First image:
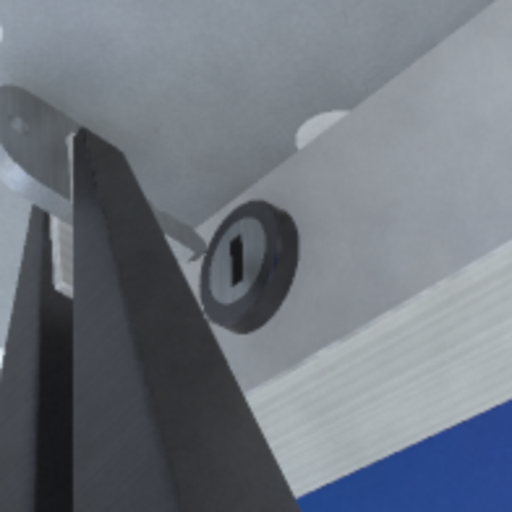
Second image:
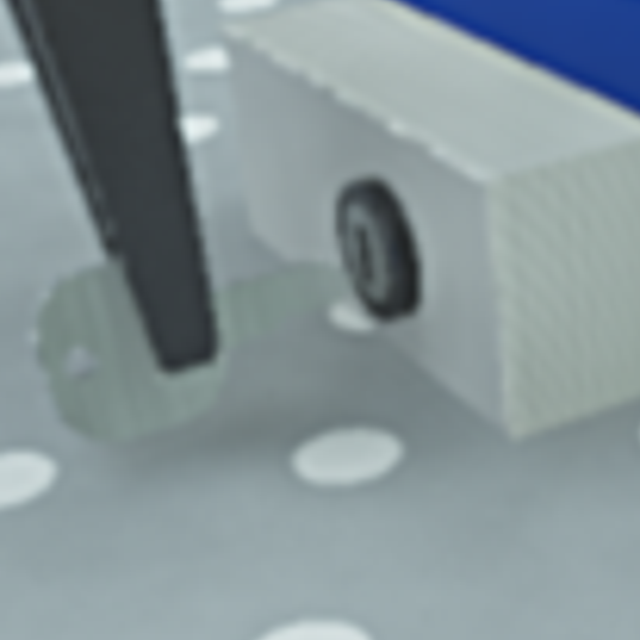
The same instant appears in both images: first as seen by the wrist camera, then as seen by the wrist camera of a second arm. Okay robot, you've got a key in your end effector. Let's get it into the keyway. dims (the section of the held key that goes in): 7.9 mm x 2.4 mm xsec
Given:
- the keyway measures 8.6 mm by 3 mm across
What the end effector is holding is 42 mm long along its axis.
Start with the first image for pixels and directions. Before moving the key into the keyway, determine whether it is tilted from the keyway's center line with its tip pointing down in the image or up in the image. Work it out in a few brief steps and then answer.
Tip at (201, 250)
30 mm back along its center line: (51, 156)
If it were straight, that would be at (40, 172)
The difference has a component of 19.2 px up in the image
At about 6.71 px/mm, that's 19.2 / 6.71 = 2.9 mm
Its rear end leans asin(2.9 / 30) = 6° that way, so its tip points down in the image
So: down
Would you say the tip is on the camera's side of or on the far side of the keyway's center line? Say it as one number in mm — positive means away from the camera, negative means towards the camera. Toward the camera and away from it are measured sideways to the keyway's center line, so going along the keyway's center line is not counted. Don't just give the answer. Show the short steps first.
The first image: tip at (201, 250), keyway at (236, 260)
The second image: tip at (349, 281), keyway at (365, 253)
Let g be the gap along the axis, d the offset away from the first image's camera, and s the offset downward in the first image
s ≈ 1.0 mm
In the first image it looks 5.6 mm out along the axis: 0.86 g + 0.52 d = 5.6
In the second image it looks 3.0 mm across the axis (down is positive): 0.9 d - 0.43 s = 3.0
Solving: g = 4.2 mm, d = 3.8 mm
So: 3.8
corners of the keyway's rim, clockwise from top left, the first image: (230, 241), (242, 232), (243, 280), (231, 288)
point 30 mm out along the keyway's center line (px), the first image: (75, 182)
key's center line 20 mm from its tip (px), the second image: (208, 323)
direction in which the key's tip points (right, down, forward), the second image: [0.90, -0.28, 0.35]
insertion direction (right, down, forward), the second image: [0.86, -0.26, 0.44]
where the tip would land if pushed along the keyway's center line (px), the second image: (377, 273)
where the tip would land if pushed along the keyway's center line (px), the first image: (222, 260)
